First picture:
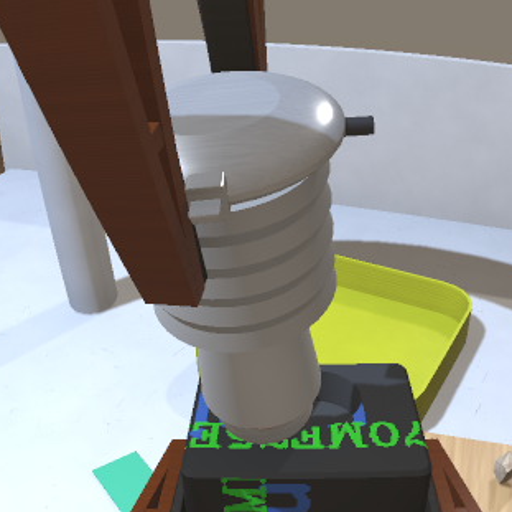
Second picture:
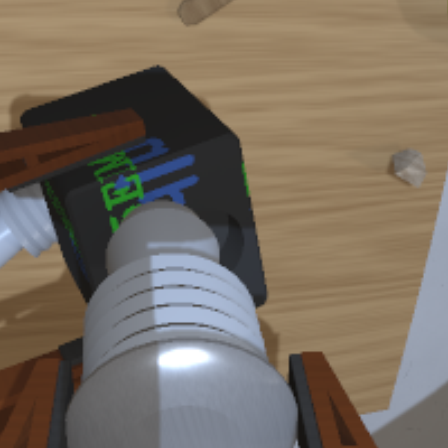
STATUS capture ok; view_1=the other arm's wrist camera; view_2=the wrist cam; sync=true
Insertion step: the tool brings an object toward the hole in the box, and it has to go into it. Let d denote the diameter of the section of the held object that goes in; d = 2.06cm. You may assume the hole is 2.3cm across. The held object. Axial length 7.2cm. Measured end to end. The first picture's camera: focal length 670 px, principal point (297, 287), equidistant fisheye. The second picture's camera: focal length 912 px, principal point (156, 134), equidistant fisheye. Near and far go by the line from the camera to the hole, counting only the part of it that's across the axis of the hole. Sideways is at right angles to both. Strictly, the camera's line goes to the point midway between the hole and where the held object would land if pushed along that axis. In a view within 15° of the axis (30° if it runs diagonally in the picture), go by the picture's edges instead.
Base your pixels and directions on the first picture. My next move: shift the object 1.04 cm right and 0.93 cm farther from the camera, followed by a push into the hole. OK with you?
Not yet. Swing the object's tail end 5 deg right and 16 deg farther from the camera, pivoting on its leading end. Then make that move, and guide it straight in.
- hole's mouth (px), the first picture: (312, 396)
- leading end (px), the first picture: (266, 407)
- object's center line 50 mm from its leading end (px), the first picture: (232, 221)
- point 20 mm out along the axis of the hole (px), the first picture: (313, 321)
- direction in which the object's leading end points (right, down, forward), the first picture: [0.08, 0.74, 0.66]
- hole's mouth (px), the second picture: (200, 251)
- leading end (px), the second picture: (160, 238)
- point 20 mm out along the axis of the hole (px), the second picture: (233, 295)
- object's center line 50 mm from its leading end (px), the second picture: (175, 371)
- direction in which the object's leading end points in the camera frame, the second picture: [-0.05, -0.38, 0.92]
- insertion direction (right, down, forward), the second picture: [-0.33, -0.38, 0.86]
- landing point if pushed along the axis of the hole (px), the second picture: (155, 230)
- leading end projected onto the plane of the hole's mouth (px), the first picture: (266, 421)

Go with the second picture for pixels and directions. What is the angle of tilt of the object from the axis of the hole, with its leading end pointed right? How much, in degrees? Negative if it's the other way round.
14
